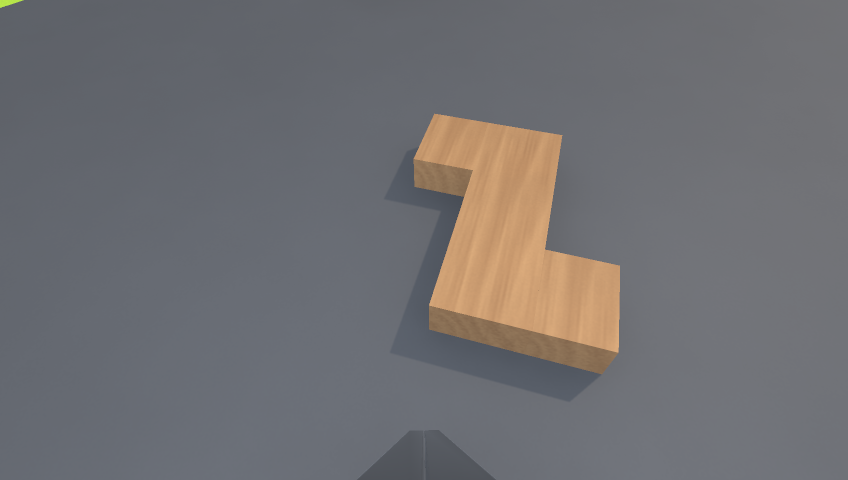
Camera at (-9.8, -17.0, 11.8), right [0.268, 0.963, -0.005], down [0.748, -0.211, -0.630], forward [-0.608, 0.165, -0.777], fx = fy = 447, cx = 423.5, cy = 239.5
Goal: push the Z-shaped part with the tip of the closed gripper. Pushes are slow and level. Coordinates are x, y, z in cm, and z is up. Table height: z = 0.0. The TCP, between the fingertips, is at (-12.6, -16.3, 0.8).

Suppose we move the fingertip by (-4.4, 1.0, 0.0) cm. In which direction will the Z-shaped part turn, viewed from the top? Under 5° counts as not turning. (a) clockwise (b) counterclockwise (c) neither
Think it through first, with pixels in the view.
The push goes from (424, 439) to (417, 279).
In the view, it goes mostly up.
The center of mass is at (503, 220).
The push's line passes left of the center of mass.
Pushing up, left of the center of mass, turns it clockwise.
Answer: a

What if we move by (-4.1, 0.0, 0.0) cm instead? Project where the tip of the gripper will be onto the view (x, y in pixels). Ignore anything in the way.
(386, 294)
